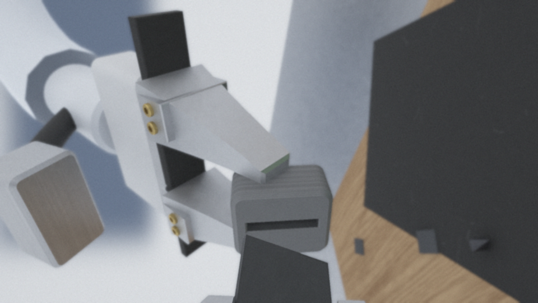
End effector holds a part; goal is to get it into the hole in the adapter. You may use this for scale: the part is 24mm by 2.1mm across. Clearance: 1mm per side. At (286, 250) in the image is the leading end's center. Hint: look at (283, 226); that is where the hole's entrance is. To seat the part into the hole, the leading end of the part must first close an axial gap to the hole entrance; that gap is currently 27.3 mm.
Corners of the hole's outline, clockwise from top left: (246, 224), (318, 219), (318, 228), (247, 232)
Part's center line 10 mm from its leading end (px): (286, 286)
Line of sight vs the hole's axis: 44°
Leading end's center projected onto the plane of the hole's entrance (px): (278, 186)
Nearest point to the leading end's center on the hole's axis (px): (291, 293)

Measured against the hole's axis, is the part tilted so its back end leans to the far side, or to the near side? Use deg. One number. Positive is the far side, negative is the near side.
5

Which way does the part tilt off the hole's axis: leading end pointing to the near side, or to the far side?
Near side

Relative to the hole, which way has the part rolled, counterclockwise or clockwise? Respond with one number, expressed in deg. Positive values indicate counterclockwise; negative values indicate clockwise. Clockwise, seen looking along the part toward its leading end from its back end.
-27

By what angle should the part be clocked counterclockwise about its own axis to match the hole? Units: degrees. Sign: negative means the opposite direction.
27

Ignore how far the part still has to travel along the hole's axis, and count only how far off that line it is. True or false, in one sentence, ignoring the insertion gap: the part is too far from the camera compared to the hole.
False, it is not too far from the camera.

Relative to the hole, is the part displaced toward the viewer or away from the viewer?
Toward the viewer
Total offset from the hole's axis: 18.0 mm
